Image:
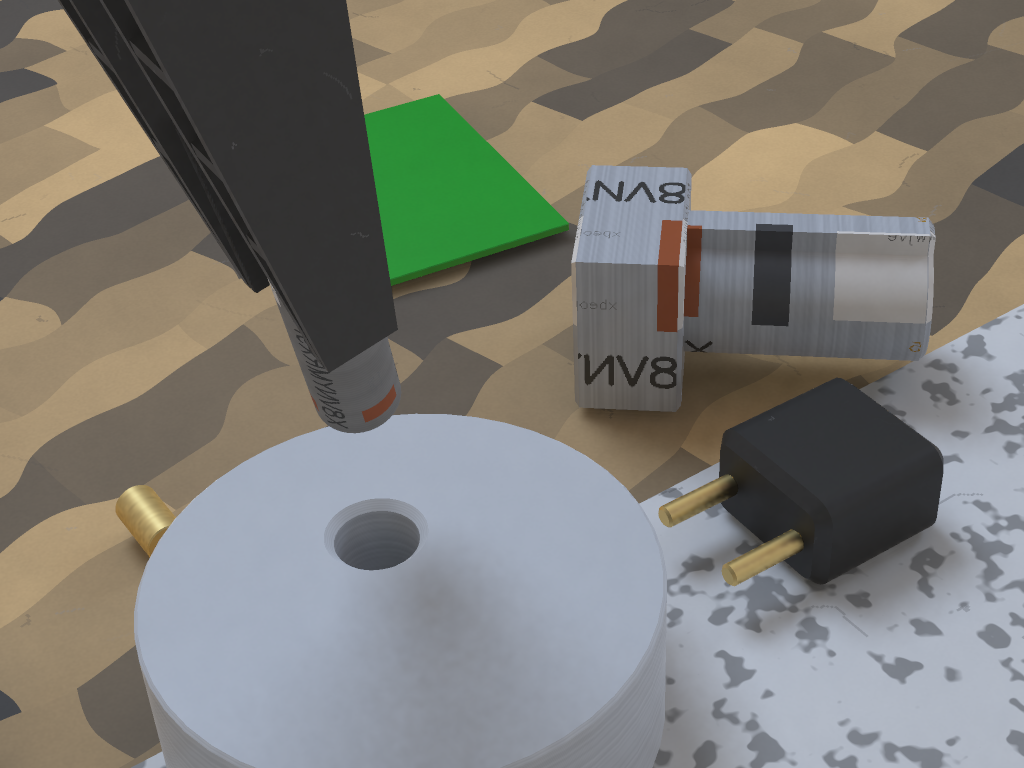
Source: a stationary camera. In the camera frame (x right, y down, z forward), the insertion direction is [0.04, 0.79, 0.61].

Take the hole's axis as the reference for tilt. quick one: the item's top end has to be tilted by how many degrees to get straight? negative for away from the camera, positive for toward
-21°
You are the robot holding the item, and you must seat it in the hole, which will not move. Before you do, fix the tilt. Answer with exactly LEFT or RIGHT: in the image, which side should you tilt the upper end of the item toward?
RIGHT
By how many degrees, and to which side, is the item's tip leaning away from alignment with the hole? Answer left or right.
5 degrees, right
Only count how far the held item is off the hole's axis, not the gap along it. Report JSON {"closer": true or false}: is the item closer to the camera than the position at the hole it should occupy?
{"closer": false}
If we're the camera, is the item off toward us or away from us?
away from us
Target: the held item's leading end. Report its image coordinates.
[358, 395]
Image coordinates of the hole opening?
[376, 533]
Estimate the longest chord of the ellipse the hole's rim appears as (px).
87
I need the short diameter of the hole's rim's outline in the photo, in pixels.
58
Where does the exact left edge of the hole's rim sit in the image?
[333, 539]
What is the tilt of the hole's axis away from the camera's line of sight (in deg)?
47
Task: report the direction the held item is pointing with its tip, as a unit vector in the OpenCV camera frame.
[0.07, 0.51, 0.86]
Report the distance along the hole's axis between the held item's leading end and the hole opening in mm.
26.6 mm
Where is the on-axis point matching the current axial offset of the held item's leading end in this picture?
[360, 412]
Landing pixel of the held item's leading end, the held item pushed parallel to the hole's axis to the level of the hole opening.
[373, 516]
